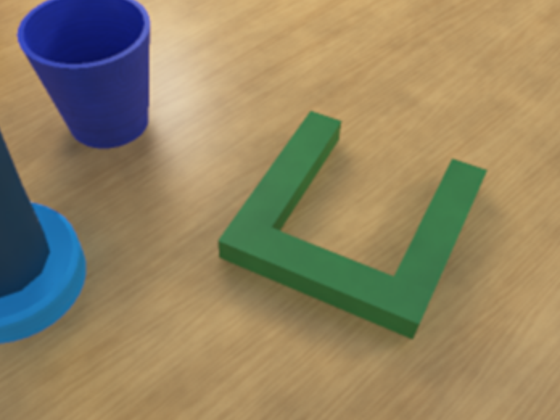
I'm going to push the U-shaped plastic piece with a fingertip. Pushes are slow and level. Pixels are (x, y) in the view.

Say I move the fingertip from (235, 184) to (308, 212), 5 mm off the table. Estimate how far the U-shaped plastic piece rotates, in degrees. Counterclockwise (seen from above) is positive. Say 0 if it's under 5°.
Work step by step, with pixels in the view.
In the view, it goes mostly right.
The center of mass is at (348, 226).
The push's line passes through the center of mass.
Pushing right, through the center of mass, slides it with almost no turn.
Answer: 0
